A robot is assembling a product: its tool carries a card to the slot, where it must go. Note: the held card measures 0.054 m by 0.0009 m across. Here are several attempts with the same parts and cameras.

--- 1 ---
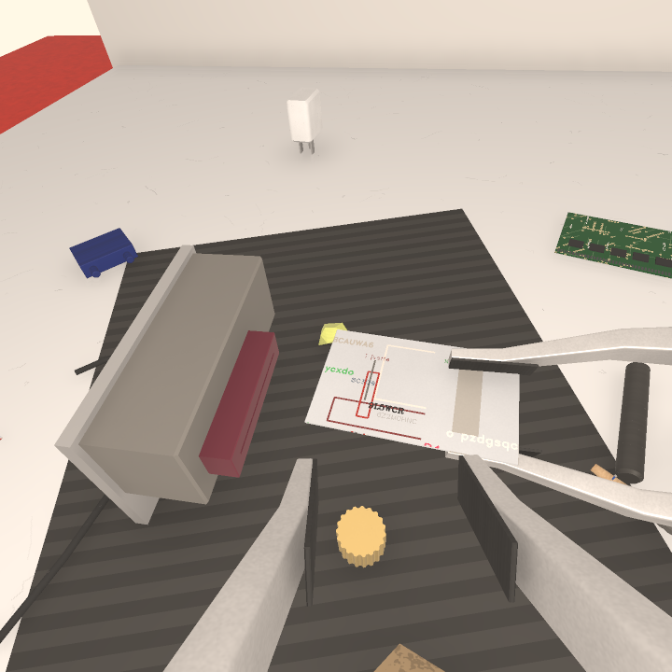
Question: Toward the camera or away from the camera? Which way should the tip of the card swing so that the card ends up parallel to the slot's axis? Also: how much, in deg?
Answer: toward, 3.6°
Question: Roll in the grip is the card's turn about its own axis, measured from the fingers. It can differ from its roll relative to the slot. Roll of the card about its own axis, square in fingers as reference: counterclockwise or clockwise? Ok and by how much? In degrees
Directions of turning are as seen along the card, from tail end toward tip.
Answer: clockwise, 18.7°
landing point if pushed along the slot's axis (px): (267, 367)

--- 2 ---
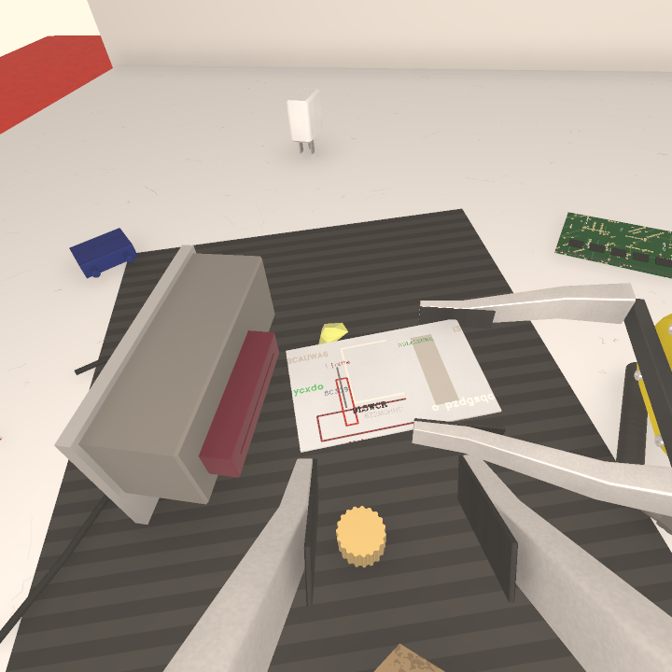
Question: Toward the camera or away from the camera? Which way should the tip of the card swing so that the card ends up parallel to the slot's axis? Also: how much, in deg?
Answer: away, 10.4°
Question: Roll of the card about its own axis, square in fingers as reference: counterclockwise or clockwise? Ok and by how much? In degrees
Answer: 0.0°
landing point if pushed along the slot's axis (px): (260, 394)

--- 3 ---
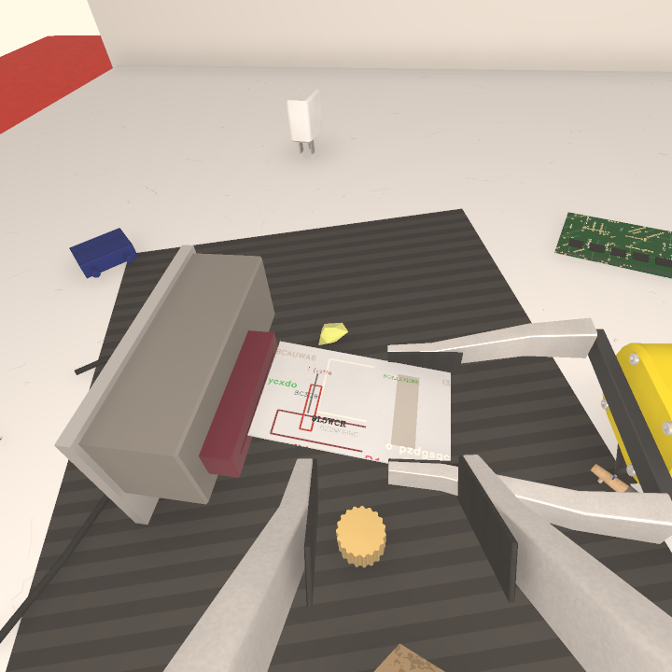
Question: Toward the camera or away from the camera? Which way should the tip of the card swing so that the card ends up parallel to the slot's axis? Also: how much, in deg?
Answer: away, 6.6°
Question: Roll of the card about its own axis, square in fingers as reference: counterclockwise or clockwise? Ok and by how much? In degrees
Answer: counterclockwise, 0.8°
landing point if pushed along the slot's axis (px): (263, 384)
